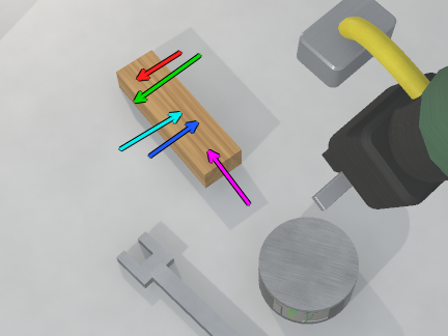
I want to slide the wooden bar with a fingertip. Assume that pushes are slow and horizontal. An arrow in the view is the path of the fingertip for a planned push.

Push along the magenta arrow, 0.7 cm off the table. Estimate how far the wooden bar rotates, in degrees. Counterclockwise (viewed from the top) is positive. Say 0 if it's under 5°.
0
